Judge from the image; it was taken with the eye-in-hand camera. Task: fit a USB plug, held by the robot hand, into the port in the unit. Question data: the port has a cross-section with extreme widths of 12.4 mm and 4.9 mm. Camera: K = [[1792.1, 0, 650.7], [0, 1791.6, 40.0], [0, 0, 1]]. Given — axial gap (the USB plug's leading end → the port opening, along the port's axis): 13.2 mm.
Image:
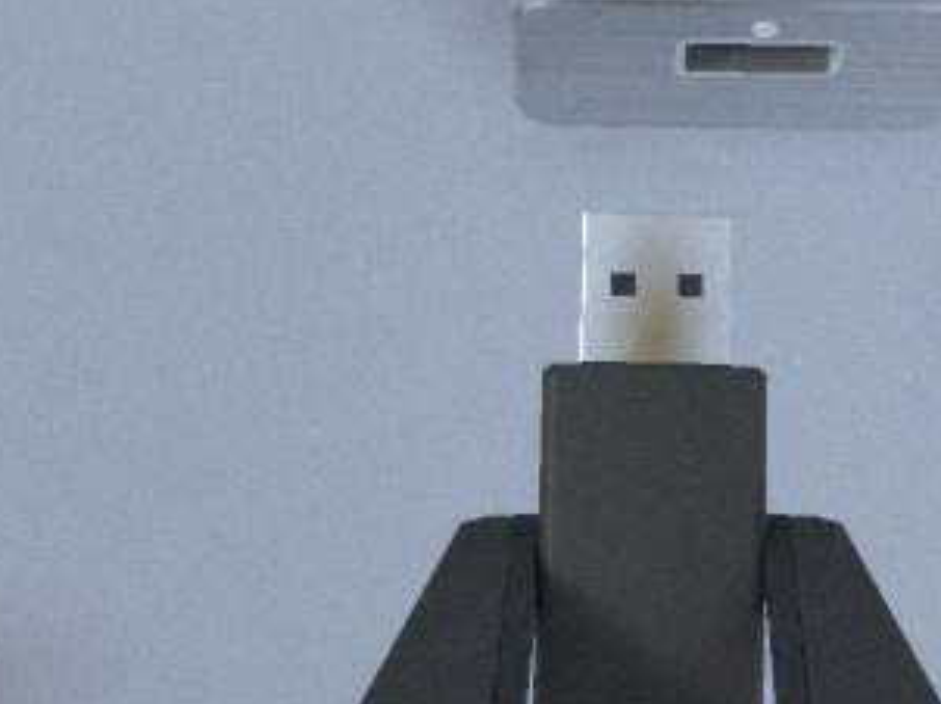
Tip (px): (658, 213)
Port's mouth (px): (758, 58)
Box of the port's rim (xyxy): [682, 42, 837, 73]
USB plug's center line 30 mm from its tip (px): (650, 600)
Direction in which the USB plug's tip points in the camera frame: [0.02, -0.99, 0.16]
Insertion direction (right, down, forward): [0.00, -0.88, 0.48]
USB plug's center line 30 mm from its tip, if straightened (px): (659, 596)
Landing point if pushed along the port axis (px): (657, 69)
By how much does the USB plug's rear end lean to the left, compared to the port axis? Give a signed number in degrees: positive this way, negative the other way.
2
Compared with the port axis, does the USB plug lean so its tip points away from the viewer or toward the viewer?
Toward
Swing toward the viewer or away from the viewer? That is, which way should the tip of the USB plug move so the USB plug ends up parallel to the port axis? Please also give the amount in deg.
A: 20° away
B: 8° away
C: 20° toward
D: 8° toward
A
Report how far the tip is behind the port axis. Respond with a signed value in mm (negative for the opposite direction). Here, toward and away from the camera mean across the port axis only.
1.6
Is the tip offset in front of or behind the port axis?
Behind
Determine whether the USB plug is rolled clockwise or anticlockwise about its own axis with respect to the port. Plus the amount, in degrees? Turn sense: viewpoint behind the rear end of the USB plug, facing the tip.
Anticlockwise, 2°
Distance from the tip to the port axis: 8.6 mm
